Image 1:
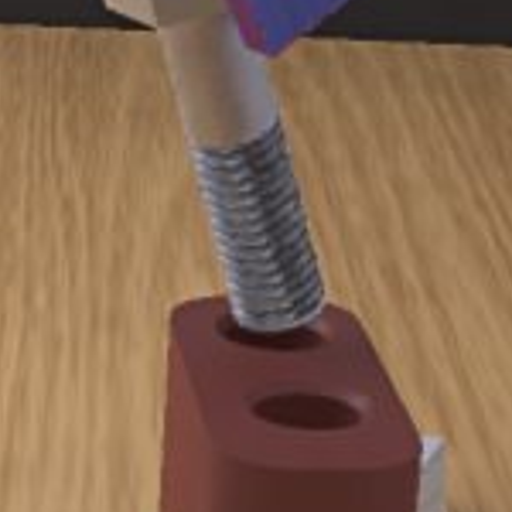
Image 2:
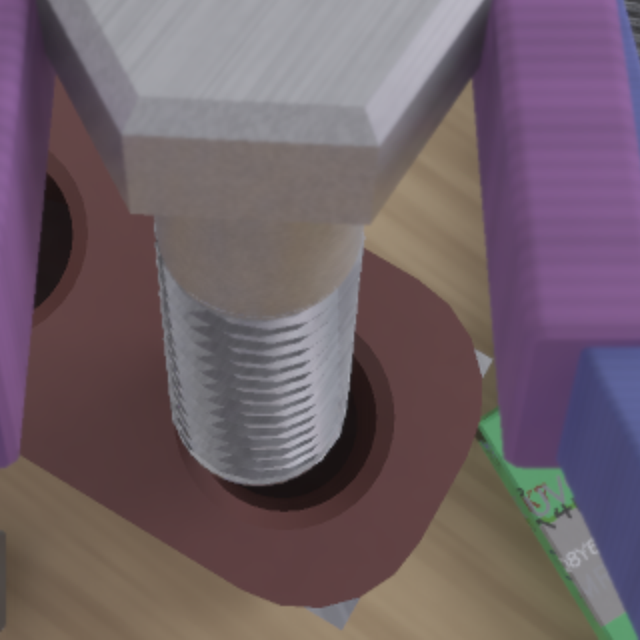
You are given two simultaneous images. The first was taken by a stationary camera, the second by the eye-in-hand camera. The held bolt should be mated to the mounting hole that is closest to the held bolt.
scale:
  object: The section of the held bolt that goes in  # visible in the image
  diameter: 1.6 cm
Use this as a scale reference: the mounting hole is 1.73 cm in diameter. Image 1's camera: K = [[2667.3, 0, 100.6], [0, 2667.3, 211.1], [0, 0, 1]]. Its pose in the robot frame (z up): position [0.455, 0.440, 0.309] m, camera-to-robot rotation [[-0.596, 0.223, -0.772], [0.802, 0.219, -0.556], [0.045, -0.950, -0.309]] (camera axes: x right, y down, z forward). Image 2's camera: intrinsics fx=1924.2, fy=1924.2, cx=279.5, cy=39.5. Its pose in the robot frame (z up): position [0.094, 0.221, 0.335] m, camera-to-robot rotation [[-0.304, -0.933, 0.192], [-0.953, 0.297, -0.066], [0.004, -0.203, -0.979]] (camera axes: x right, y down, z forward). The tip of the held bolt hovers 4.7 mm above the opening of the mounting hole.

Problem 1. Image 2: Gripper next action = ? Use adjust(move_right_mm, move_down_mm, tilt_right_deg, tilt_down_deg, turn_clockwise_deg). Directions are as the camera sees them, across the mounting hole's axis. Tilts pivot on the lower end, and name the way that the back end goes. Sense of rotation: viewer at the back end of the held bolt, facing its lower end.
adjust(2.4, 0.9, 0, 21, 0)
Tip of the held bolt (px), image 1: (281, 307)
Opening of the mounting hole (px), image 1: (274, 329)
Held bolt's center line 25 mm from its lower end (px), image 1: (248, 180)
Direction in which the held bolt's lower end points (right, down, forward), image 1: [0.25, 0.84, 0.48]
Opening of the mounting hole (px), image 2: (284, 416)
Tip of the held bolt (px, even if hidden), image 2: (258, 405)
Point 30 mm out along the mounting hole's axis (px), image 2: (286, 412)
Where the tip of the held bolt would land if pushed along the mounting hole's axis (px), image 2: (258, 406)
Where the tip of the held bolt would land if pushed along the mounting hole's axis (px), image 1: (279, 334)
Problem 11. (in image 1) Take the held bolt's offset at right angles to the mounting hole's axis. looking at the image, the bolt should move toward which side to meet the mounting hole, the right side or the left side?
the left side
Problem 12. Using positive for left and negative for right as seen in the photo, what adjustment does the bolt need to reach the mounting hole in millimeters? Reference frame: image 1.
+0.8 mm
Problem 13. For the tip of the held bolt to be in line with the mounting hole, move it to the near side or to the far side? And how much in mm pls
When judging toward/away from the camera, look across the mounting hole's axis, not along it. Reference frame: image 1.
Far side, 2.4 mm
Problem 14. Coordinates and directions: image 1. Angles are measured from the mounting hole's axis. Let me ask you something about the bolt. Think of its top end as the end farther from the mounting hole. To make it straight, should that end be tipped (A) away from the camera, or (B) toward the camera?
A
